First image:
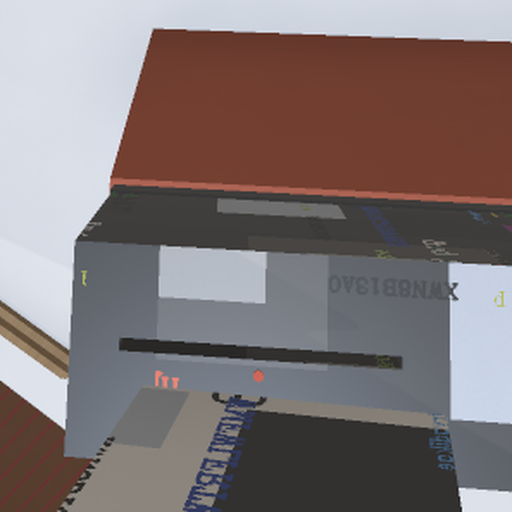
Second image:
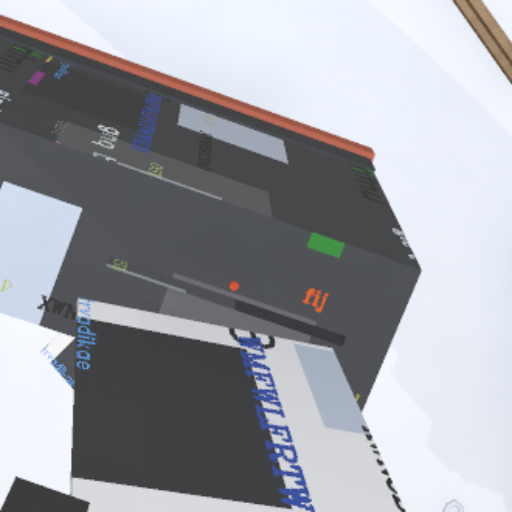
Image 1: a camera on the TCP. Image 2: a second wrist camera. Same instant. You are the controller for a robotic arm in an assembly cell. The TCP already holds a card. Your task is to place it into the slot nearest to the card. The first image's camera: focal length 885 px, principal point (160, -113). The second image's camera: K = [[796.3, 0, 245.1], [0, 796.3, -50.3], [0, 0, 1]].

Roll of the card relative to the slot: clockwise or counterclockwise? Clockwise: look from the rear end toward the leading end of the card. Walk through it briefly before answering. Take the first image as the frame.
Across its leading end, its midline runs from (150, 388) to (438, 416)
Matched to the slot, that would run from (150, 382) to (438, 422)
So it's rolled about 2° counterclockwise
Final answer: counterclockwise
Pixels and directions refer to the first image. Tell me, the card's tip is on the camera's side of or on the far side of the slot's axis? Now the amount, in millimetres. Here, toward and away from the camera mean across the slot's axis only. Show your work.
The first image: leading end at (288, 401), slot at (258, 353)
The second image: leading end at (209, 325), slot at (227, 301)
Let g be the gap along the axis, d the offset away from the first image's camera, and s the offset to the right in the first image
s ≈ 4.6 mm
In the first image it looks 7.9 mm out along the axis: 0.32 g + 0.95 d - 0.03 s = 7.9
In the second image it looks 4.2 mm out along the axis: 0.51 g - 0.84 d - 0.2 s = 4.2
Solving: g = 15.4 mm, d = 3.3 mm
Final answer: far side, 3.3 mm
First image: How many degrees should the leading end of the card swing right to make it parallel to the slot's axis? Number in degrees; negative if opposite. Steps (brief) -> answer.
Leading end at (288, 401)
30 mm back along its center line: (267, 483)
If it were straight, that would be at (301, 486)
The difference has a component of 33.2 px left
At about 6.85 px/mm, that's 33.2 / 6.85 = 4.8 mm
Its rear end leans asin(4.8 / 30) = 9° that way, so its leading end points right
Final answer: -9
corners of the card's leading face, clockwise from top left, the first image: (150, 385), (438, 413), (438, 419), (150, 390)
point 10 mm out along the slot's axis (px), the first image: (260, 372)
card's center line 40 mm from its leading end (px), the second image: (246, 489)
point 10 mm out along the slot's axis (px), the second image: (227, 328)
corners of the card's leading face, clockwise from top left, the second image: (85, 298), (326, 346), (324, 350), (83, 302)
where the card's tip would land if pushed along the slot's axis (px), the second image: (210, 284)
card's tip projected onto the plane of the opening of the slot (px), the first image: (283, 369)
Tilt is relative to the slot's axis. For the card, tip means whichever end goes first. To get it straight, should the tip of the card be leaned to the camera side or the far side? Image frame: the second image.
Lean it 3° to the far side.
